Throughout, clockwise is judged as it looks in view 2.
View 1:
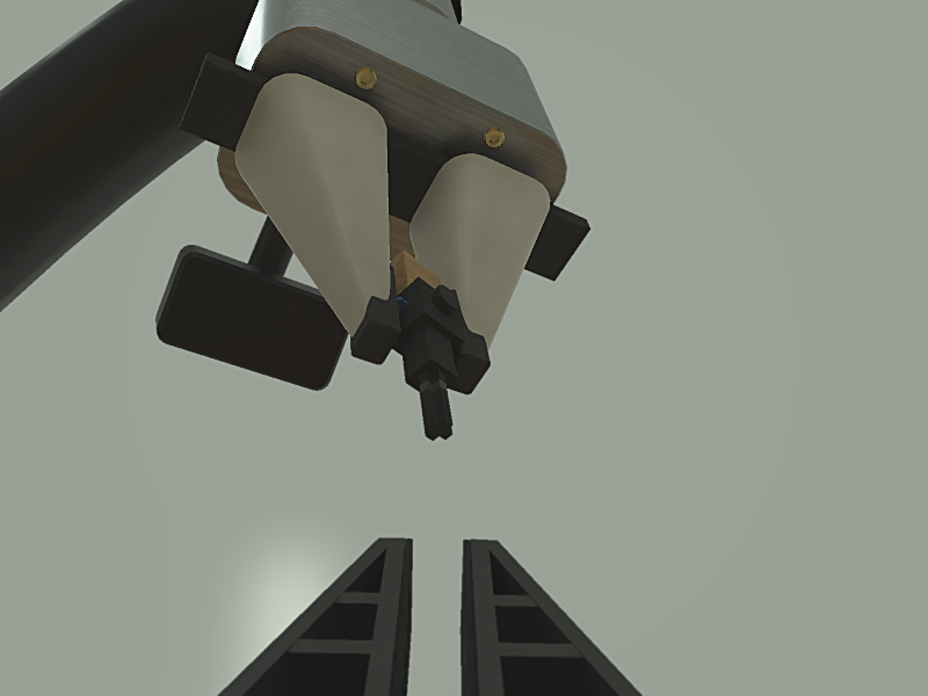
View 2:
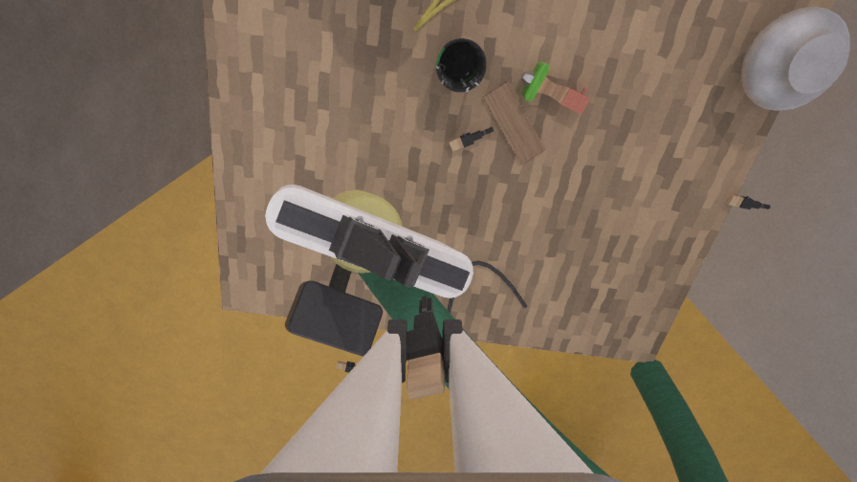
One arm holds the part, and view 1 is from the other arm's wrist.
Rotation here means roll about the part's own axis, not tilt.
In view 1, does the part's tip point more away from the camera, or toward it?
toward
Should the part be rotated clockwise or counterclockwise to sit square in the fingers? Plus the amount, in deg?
17 degrees clockwise
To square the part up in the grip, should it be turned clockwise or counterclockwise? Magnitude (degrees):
17 degrees clockwise
